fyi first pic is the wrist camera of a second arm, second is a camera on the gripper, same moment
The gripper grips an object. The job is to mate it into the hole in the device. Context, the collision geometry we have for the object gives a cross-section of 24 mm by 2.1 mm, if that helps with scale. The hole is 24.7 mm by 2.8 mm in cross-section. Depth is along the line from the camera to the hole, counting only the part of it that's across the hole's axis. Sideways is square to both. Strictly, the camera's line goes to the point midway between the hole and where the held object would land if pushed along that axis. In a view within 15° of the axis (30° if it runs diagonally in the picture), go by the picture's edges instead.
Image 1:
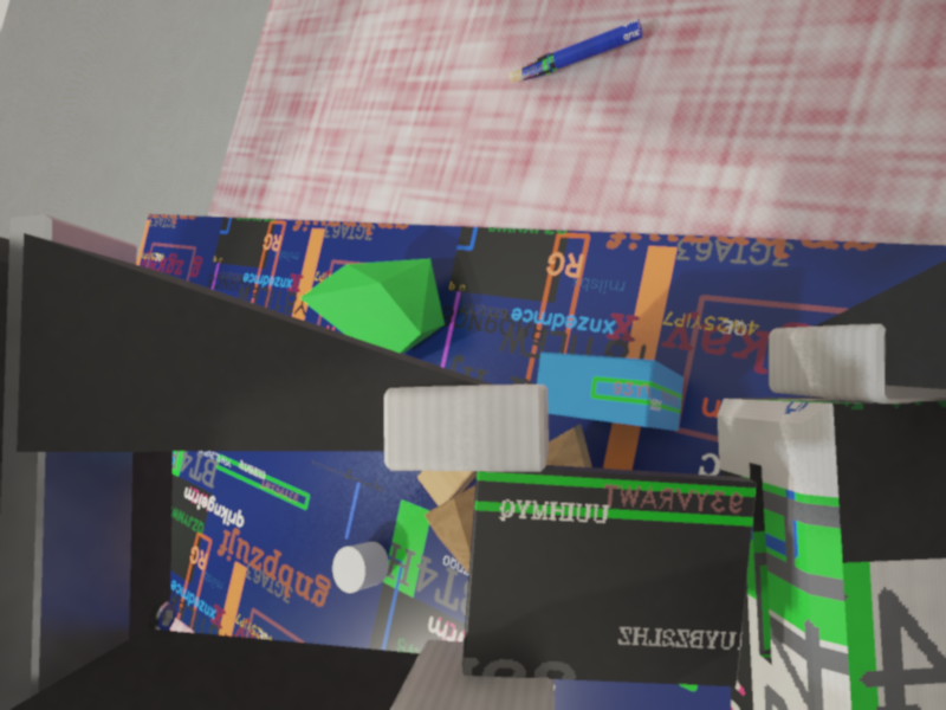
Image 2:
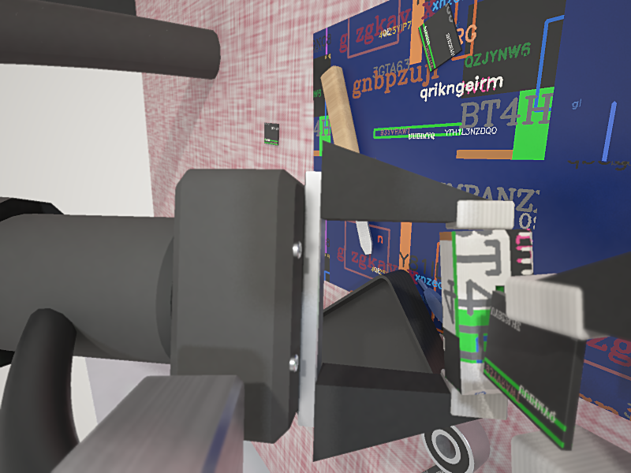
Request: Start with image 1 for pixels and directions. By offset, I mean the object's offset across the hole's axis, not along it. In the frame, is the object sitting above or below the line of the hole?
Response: Below
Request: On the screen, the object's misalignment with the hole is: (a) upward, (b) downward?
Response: (b) downward
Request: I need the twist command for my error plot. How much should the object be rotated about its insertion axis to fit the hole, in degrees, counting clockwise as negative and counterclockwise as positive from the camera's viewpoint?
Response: 6°
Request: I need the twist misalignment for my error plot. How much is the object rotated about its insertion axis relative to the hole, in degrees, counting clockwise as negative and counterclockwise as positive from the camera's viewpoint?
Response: -6°
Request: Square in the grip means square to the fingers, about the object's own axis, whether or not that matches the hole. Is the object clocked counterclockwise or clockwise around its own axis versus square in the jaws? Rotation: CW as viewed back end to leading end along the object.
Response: clockwise
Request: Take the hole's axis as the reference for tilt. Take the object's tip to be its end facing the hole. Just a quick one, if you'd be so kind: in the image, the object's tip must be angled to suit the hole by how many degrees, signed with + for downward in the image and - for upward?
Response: -5°
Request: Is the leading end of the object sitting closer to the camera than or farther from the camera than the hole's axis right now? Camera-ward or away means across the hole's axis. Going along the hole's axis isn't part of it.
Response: closer
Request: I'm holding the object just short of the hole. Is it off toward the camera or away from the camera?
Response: It's off toward the camera.
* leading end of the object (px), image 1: (742, 581)
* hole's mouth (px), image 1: (760, 561)
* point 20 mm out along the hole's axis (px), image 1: (607, 567)
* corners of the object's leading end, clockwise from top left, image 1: (747, 477), (757, 482), (737, 686), (728, 675)
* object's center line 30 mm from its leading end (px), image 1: (487, 567)
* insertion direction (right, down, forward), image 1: [1.00, -0.02, 0.06]
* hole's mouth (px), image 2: (501, 327)
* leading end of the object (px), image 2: (491, 332)
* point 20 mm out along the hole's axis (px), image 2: (545, 348)
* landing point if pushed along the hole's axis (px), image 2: (481, 327)
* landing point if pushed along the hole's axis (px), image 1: (790, 579)
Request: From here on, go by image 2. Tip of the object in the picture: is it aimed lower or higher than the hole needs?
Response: higher
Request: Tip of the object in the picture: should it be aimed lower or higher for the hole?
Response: lower
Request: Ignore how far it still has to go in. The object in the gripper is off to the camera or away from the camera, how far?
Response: To the camera, 5.4 mm.
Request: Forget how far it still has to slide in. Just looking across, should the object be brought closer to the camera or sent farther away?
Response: farther away
